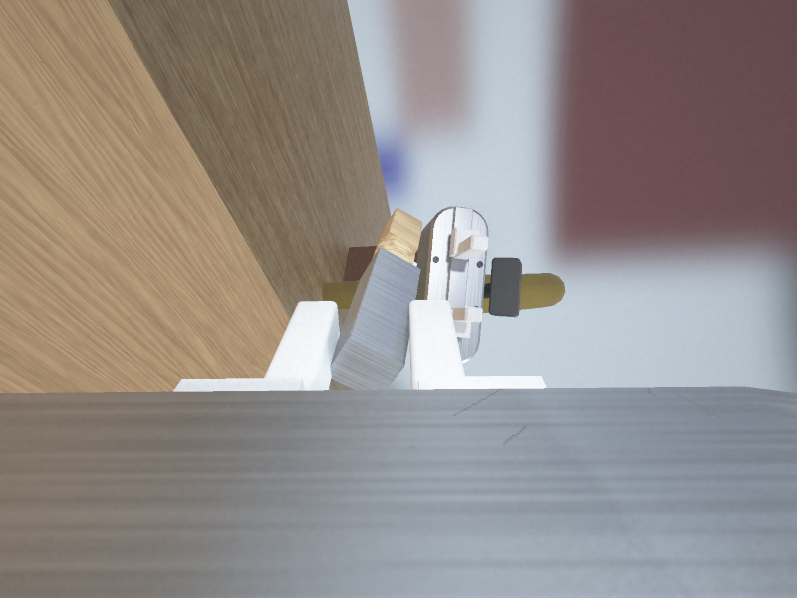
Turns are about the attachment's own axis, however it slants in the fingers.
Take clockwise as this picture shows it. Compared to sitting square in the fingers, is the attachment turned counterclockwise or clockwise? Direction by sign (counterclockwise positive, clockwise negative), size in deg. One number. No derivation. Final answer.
-29

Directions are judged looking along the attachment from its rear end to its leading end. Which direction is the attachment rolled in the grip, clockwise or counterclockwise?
Clockwise

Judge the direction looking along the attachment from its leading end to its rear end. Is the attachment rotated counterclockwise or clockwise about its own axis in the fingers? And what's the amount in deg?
Counterclockwise, 29°

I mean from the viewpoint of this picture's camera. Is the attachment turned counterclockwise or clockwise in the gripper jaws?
Clockwise
